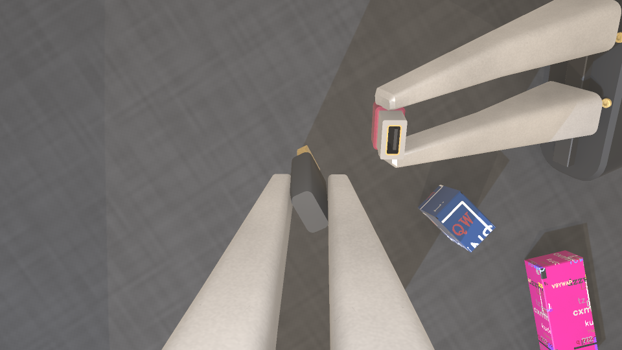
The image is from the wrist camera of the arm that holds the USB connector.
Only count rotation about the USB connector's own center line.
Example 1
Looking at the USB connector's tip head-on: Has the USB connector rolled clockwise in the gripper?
Yes
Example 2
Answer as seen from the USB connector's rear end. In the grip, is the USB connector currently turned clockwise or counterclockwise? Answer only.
Counterclockwise
